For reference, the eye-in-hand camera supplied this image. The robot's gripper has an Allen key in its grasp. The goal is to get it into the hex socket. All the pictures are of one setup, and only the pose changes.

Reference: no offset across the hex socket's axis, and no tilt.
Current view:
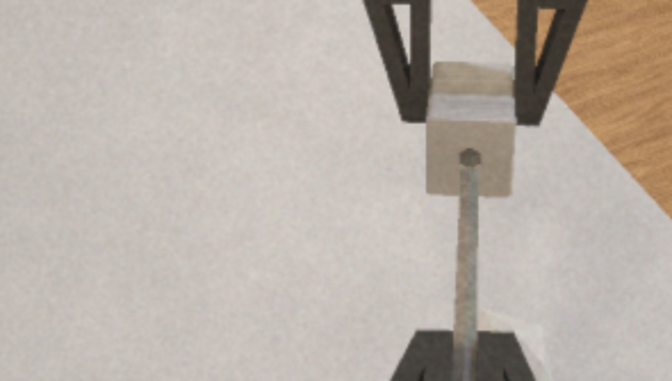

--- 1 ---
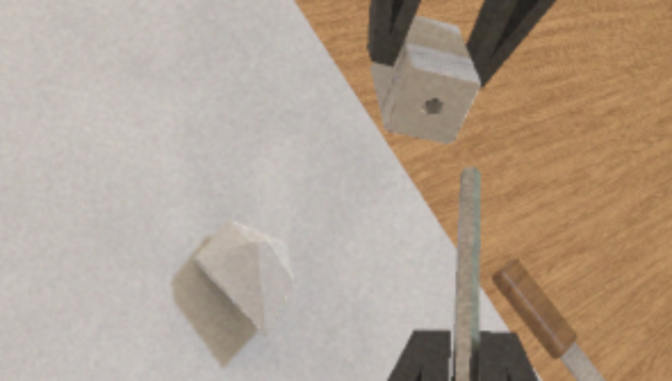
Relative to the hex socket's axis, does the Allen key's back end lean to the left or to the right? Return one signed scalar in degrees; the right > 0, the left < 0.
-11

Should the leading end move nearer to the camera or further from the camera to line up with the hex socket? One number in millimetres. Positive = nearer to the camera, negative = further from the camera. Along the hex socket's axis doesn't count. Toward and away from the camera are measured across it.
-6

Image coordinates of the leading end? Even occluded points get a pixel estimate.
(470, 174)

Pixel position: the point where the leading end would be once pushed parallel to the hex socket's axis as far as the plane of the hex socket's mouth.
(439, 82)

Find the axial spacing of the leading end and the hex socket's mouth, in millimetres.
29

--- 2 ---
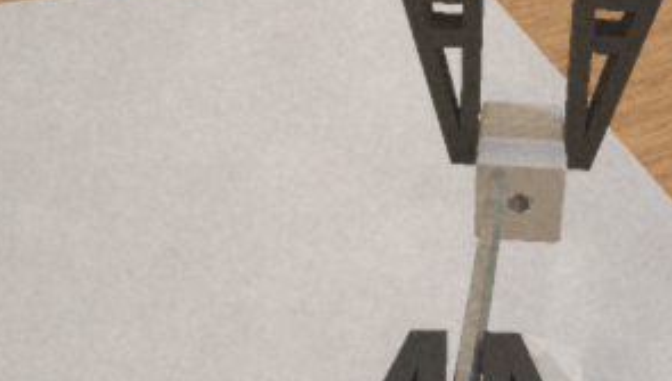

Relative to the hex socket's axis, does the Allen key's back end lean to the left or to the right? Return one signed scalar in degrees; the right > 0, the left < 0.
-3

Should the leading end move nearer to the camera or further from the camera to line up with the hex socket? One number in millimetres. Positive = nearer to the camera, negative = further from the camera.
-6

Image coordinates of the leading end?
(498, 177)

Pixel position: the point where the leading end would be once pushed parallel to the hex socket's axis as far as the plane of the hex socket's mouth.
(498, 176)

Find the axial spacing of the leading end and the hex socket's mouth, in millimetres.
0
